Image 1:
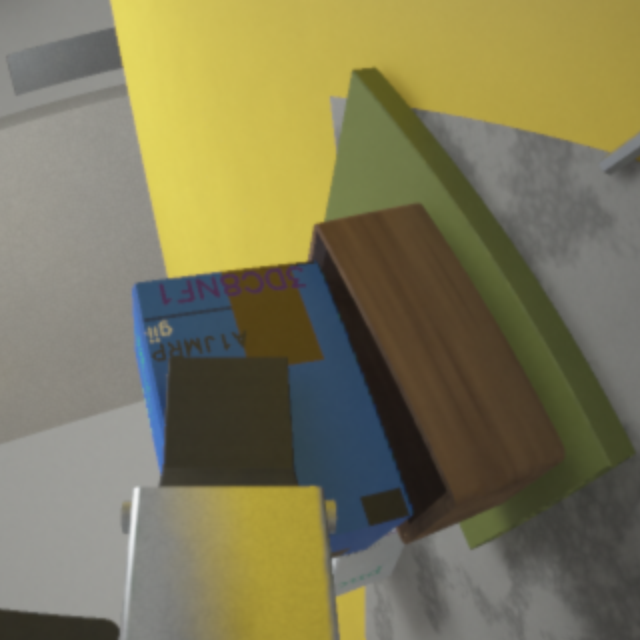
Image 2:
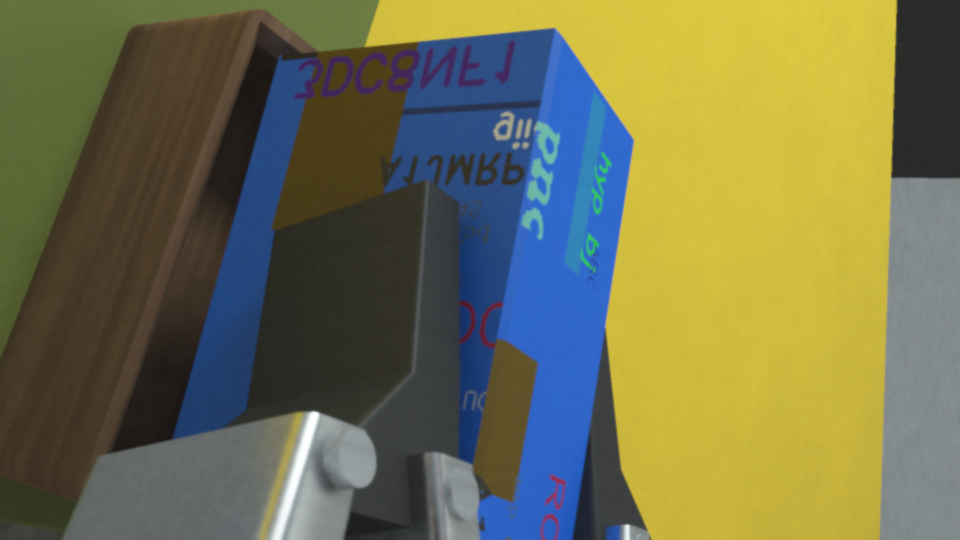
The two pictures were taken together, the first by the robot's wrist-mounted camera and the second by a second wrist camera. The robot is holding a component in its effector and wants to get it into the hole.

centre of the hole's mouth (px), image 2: (270, 284)
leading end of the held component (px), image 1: (346, 405)

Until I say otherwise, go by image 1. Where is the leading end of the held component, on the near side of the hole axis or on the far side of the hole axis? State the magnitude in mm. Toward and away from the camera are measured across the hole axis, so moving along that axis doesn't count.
0 mm

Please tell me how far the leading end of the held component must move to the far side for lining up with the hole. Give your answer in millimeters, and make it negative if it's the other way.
0
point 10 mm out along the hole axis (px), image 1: (321, 399)
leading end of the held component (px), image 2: (282, 300)
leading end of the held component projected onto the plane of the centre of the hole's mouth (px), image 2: (258, 297)
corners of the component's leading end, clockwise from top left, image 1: (319, 265), (413, 511), (369, 544), (296, 328)
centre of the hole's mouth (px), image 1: (363, 386)

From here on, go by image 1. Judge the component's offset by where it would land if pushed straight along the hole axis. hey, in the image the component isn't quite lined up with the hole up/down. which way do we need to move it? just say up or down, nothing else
up
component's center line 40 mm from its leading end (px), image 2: (559, 313)

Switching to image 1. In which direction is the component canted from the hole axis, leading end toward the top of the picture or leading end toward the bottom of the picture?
down

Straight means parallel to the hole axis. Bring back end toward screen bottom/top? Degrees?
Toward screen bottom, 7°
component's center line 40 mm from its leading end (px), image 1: (160, 439)
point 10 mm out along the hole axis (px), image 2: (322, 289)

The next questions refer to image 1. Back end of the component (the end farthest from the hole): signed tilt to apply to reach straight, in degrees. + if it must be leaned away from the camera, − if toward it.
4°

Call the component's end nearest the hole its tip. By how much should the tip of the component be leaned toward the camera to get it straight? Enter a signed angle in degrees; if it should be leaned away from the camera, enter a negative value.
4°

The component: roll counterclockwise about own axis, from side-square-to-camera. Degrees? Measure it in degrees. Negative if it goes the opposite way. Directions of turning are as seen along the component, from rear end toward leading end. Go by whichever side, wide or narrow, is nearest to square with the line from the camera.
23
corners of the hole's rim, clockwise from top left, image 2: (265, 41), (390, 136), (274, 515), (113, 477)
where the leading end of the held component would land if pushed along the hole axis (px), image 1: (366, 398)
